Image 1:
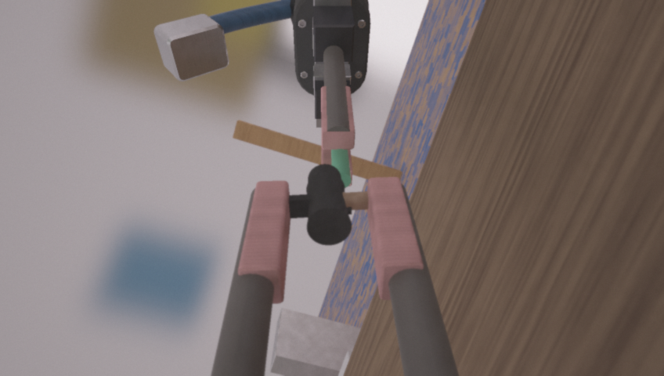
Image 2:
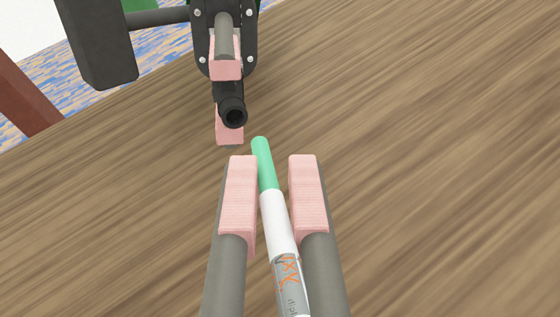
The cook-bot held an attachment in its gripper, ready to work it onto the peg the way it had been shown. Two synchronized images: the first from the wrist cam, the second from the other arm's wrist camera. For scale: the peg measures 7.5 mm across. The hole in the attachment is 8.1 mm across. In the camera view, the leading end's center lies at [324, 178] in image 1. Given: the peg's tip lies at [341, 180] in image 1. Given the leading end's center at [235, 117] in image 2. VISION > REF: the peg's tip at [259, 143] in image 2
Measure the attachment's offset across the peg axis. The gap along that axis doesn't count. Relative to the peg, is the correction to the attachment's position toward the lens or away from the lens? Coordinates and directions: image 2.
Away from the lens
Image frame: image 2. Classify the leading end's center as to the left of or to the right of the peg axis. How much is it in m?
0.009 m left
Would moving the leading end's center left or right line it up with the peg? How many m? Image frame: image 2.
0.009 m right
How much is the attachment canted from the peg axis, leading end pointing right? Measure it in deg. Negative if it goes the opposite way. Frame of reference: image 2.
7
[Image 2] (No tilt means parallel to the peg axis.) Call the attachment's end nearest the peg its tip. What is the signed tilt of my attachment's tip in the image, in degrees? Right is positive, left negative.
7°
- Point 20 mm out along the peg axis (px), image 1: [344, 212]
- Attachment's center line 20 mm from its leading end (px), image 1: [327, 207]
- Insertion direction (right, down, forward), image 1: [-0.03, -0.58, 0.81]
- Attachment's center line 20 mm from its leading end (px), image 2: [227, 99]
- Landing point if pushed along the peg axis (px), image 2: [236, 131]
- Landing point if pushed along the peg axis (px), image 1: [324, 161]
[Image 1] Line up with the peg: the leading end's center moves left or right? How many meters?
0.007 m right
